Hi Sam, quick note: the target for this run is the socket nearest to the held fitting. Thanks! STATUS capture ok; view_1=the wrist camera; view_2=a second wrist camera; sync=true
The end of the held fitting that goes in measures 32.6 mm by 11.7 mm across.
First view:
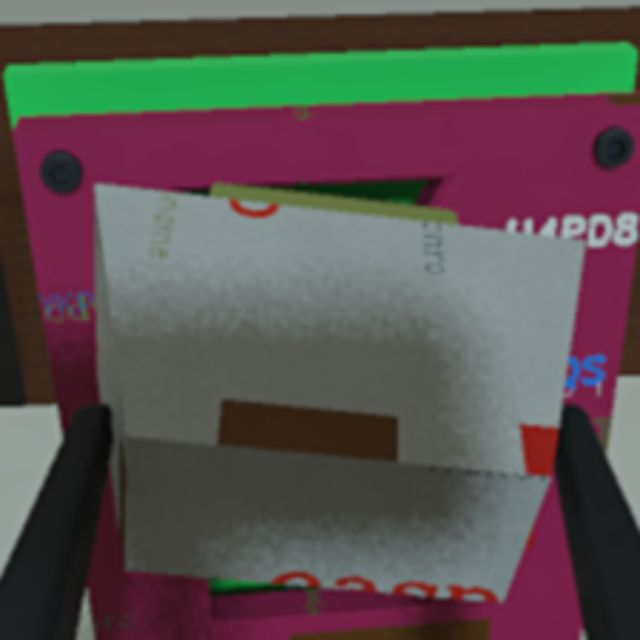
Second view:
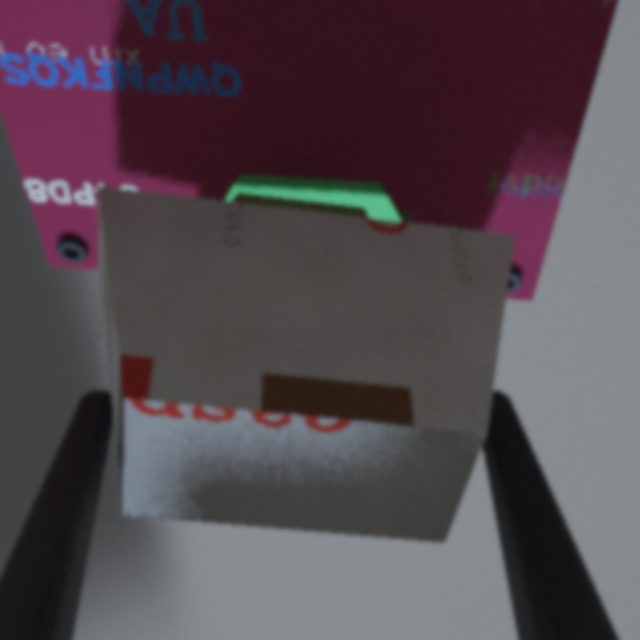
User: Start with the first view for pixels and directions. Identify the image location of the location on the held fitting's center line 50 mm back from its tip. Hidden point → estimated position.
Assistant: (328, 496)
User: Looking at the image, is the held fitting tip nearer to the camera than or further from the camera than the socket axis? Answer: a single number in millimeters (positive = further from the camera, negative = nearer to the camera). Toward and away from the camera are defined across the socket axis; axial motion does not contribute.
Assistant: -1
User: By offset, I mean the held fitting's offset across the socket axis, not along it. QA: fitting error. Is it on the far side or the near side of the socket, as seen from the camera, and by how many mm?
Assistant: Near side, 1 mm
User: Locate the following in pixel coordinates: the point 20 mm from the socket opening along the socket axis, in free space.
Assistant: (330, 294)
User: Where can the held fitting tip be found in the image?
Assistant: (329, 231)
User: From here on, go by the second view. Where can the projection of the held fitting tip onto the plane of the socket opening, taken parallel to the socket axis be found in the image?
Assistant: (298, 220)
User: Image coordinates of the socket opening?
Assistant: (309, 216)
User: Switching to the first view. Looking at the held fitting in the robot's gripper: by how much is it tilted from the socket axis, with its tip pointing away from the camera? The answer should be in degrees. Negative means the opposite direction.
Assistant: -10
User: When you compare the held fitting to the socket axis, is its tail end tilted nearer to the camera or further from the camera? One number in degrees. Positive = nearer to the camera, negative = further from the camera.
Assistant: -10
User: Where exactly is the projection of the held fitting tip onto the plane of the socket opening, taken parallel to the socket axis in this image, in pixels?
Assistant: (327, 225)
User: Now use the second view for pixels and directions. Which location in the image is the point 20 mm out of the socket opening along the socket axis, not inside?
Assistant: (296, 309)
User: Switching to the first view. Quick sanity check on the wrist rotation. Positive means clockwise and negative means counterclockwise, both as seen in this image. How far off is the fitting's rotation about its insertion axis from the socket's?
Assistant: 8°
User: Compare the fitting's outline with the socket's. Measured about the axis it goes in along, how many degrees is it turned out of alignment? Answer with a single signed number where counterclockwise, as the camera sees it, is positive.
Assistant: -8 degrees
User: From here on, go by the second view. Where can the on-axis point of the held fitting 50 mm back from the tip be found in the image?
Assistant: (297, 452)
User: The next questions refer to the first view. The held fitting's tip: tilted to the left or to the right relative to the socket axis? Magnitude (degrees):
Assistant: right, 9 degrees
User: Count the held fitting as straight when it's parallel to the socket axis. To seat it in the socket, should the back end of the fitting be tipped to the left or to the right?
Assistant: right
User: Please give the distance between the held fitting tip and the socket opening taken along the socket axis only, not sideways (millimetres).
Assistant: 2 mm
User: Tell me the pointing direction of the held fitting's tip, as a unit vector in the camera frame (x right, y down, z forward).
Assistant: [0.00, -0.69, 0.72]
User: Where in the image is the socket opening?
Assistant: (314, 234)
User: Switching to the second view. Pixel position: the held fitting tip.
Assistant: (296, 229)
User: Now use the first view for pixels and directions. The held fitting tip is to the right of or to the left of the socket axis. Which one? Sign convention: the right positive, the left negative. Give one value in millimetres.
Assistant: 2
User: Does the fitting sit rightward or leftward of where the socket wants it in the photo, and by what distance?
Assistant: Rightward, 2 mm
